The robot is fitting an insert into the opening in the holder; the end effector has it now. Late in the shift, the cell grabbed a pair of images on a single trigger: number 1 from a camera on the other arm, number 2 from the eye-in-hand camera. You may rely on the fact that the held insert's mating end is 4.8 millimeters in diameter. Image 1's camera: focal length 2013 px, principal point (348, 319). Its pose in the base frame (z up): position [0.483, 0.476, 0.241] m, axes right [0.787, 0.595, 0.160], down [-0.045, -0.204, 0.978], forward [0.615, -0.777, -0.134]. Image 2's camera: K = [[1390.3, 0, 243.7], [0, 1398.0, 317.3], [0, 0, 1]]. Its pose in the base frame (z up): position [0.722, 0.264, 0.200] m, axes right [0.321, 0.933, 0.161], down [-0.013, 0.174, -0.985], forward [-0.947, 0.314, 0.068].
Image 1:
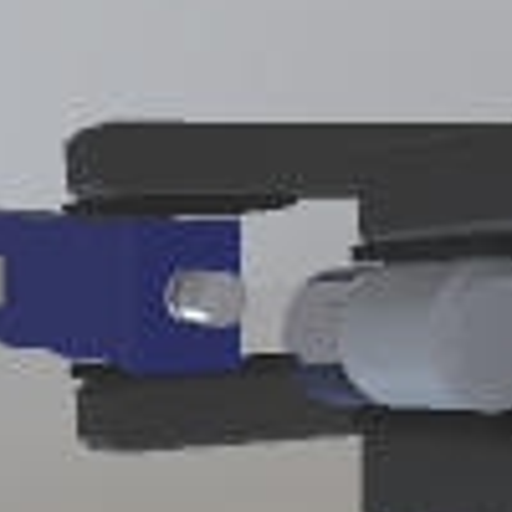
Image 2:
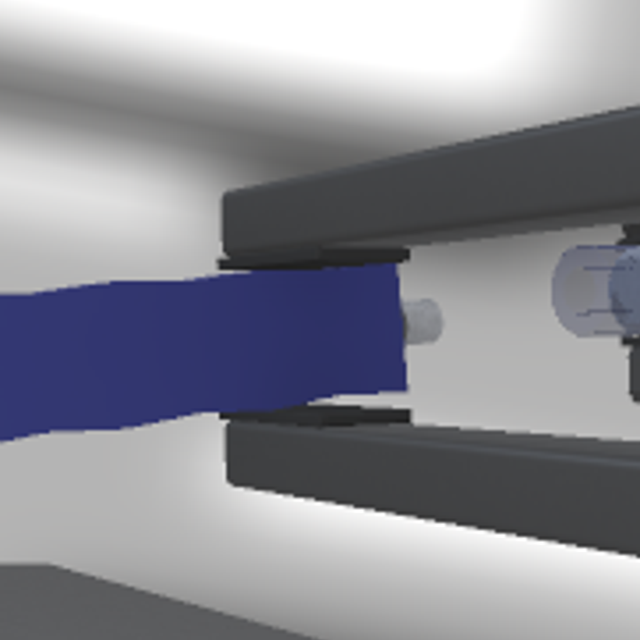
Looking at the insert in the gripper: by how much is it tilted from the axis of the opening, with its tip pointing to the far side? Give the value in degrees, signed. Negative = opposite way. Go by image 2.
-2

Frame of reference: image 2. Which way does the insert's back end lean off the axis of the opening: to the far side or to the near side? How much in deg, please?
far side, 2°

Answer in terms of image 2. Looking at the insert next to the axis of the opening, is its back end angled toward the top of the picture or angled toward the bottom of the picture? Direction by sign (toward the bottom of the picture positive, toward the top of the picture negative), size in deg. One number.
4

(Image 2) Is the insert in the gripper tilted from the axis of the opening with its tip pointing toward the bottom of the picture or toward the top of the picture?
up
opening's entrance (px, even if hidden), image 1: (341, 336)
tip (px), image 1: (224, 299)
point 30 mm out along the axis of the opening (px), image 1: (188, 337)
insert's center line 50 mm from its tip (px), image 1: (20, 275)
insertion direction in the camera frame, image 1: [0.47, -0.01, -0.88]
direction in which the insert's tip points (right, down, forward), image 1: [0.50, 0.06, -0.86]
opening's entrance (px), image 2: (579, 290)
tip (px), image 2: (431, 320)
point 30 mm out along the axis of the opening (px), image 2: (365, 289)
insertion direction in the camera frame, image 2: [0.88, -0.01, 0.48]
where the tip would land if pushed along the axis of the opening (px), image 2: (578, 319)
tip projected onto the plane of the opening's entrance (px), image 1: (337, 293)
